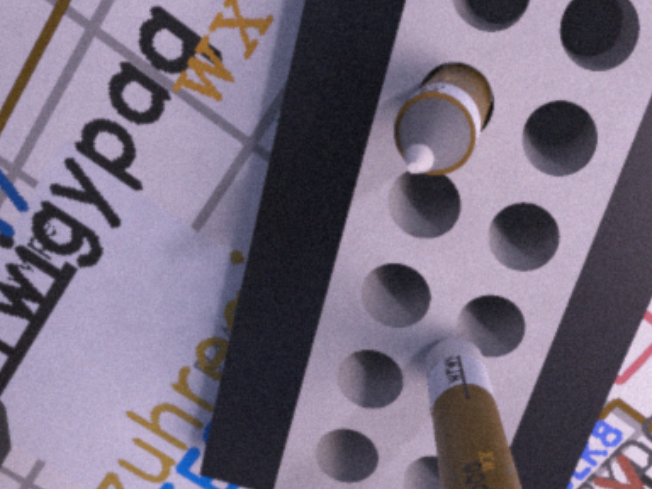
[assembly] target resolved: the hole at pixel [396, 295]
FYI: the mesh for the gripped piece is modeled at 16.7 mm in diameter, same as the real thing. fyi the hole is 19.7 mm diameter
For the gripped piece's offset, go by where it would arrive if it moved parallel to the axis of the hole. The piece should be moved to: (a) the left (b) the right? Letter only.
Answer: a
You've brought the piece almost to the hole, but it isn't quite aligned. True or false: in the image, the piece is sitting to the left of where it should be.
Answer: False
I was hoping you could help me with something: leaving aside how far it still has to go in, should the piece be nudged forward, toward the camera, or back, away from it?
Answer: forward
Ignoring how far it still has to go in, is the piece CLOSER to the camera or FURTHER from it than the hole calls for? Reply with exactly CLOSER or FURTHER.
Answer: FURTHER
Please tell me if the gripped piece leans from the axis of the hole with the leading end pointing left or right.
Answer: Left
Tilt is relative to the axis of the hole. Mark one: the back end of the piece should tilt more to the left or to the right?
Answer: left
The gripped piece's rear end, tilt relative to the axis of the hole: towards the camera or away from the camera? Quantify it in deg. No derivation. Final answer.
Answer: 4 degrees towards
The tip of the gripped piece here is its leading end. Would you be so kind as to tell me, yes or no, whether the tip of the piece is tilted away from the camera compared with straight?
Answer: Yes
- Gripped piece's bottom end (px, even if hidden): (454, 363)
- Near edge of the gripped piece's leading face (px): (461, 340)
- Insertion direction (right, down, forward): [0.02, -0.39, 0.92]
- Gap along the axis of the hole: 4 mm
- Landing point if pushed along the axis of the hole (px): (455, 357)
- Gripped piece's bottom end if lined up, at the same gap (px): (393, 301)
